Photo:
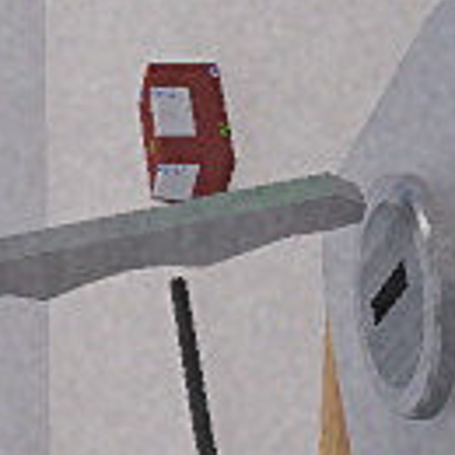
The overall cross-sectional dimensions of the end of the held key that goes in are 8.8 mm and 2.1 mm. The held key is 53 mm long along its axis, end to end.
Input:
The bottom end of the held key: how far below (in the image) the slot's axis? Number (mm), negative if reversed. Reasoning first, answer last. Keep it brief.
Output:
Leading end at [359, 203], slot at [389, 293]
Gap along the axis ≈ 1.8 mm
Pushed straight in, it lands at [382, 203]
Its miss has a component of 90.2 px toward the top of the picture
Scale that way ≈ 12.44 px/mm
Offset = 90.2 / 12.44 = 7.3 mm
=> -7.3
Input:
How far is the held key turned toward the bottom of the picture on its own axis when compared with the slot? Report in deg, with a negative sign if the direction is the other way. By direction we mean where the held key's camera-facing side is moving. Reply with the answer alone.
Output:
-5
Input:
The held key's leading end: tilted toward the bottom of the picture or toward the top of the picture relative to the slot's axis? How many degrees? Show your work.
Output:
Leading end at [359, 203]
20 mm back along its center line: [123, 250]
If it were straight, that would be at [117, 201]
The difference has a component of 49.6 px toward the bottom of the picture
At about 12.3 px/mm, that's 49.6 / 12.3 = 4.0 mm
Its tail end leans asin(4.0 / 20) = 12° that way, so its leading end points toward the top of the picture
=> Up, 12°
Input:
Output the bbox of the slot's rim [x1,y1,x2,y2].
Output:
[371, 257, 409, 327]
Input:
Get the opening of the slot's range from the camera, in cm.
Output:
12.4 cm
